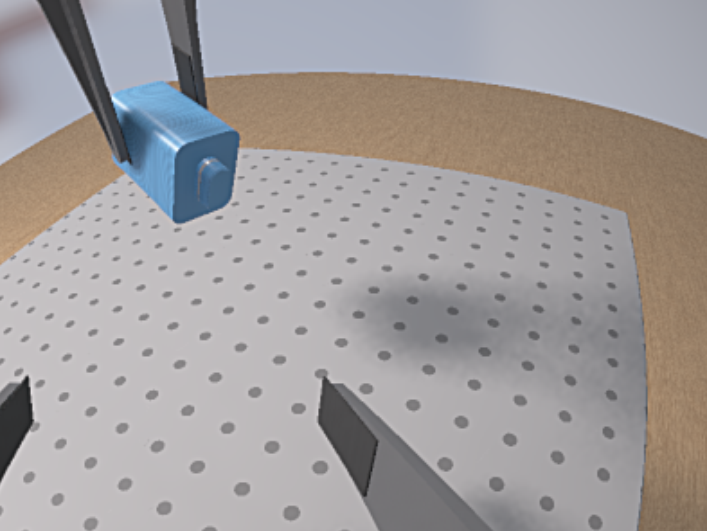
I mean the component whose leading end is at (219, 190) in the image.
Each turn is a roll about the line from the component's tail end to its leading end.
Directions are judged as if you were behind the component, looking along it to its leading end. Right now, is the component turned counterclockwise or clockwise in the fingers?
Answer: Counterclockwise

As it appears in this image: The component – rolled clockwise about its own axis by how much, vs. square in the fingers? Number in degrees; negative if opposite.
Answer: +13
